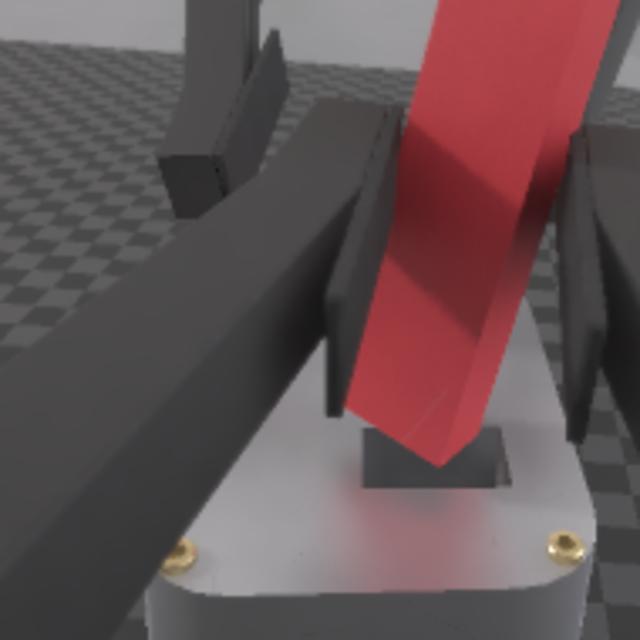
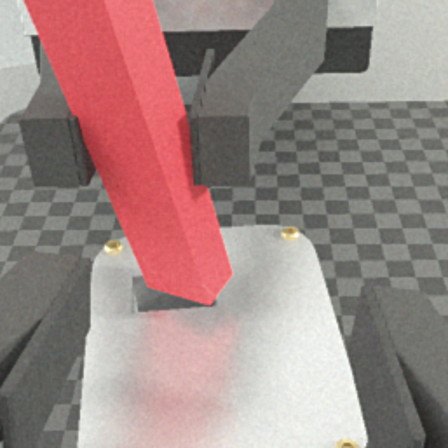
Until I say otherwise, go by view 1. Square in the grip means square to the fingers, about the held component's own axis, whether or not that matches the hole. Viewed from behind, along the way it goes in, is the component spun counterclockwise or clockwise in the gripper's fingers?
clockwise

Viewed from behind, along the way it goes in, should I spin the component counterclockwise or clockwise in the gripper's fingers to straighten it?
counterclockwise

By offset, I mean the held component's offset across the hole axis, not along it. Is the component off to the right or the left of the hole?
It's off to the left.

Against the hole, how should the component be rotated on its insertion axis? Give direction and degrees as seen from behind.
Anticlockwise 36°

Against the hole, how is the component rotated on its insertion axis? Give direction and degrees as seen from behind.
Clockwise 36°

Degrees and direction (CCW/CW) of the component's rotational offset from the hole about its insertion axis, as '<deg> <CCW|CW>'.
36 CW

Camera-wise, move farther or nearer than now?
Nearer

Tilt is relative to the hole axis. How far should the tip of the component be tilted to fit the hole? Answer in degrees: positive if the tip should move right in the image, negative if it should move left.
+11°

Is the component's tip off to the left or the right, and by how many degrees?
The left, 11°

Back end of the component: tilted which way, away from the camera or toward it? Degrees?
Away from the camera, 2°

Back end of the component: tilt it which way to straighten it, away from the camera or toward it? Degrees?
Toward the camera, 2°
